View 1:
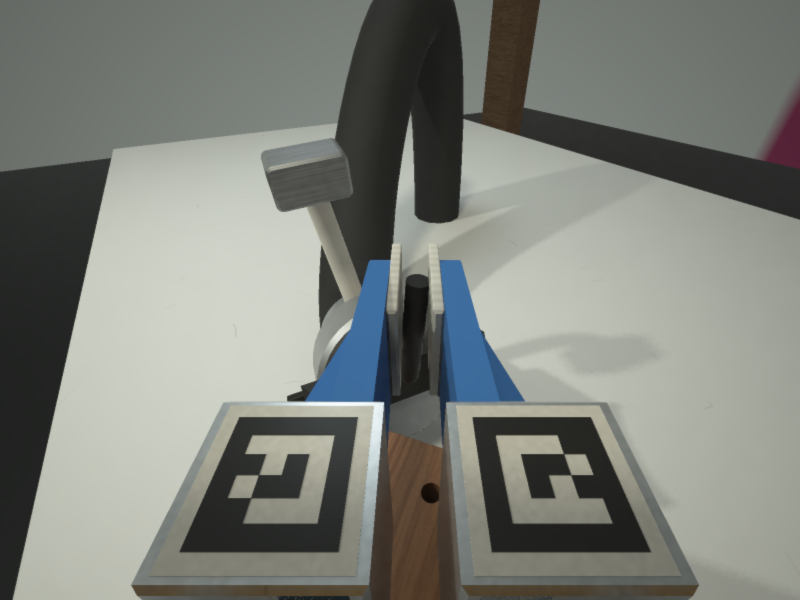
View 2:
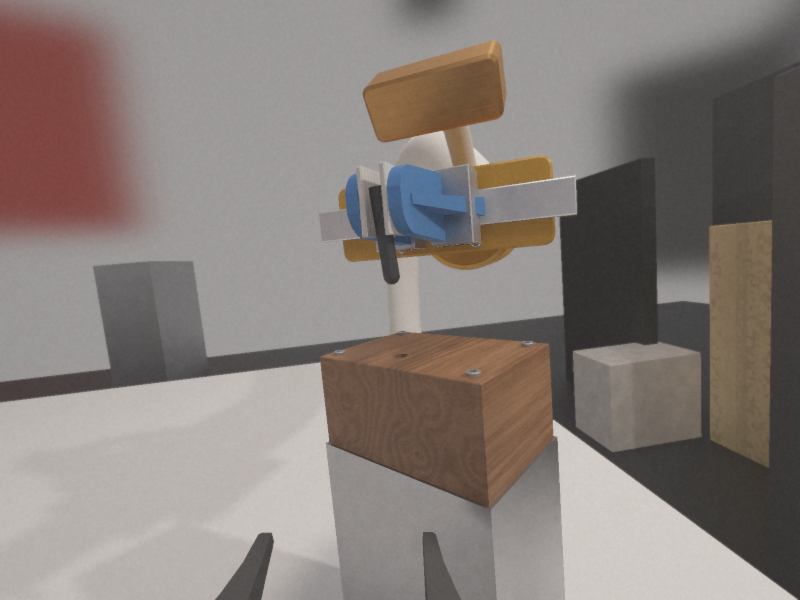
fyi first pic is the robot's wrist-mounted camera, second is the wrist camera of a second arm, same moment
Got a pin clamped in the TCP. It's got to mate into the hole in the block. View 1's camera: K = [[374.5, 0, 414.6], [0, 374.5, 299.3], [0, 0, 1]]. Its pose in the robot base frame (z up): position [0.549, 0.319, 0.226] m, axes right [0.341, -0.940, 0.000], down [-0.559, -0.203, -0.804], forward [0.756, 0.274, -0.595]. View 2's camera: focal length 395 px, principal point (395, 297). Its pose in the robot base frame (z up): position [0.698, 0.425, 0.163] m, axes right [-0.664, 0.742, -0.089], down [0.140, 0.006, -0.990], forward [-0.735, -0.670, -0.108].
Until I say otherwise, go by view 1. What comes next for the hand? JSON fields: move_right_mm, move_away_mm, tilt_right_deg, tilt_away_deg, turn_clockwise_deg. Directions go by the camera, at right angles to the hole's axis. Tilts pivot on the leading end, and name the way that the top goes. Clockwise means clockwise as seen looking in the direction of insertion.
{"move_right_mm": 6.2, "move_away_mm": -14.9, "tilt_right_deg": -5, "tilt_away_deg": 0, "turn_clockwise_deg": 0}
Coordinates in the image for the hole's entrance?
(431, 492)
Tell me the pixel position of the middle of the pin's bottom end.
(408, 379)
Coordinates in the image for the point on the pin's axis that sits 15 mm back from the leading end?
(412, 334)
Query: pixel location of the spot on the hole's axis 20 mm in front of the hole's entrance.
(433, 449)
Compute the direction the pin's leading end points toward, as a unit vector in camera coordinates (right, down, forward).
[-0.08, 0.80, 0.59]
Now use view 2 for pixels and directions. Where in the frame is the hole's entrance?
(400, 355)
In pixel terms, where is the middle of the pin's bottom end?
(392, 284)
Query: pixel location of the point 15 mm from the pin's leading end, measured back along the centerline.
(384, 236)
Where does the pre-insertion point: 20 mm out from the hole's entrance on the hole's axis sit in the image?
(395, 300)
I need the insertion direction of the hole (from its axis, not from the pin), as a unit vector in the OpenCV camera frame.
[0.09, 0.99, 0.11]
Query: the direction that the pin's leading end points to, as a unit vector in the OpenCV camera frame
[0.16, 0.98, 0.08]
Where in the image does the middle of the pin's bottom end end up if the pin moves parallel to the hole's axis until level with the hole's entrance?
(400, 368)
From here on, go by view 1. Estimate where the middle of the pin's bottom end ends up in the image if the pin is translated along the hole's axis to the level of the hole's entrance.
(409, 441)
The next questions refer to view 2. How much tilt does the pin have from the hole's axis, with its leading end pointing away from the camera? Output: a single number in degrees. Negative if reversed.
-1.5
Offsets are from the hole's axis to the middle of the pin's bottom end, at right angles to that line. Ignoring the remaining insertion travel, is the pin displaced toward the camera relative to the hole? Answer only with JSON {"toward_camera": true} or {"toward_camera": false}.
{"toward_camera": true}
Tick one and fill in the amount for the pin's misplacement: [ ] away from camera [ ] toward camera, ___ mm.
Toward camera, 16.1 mm
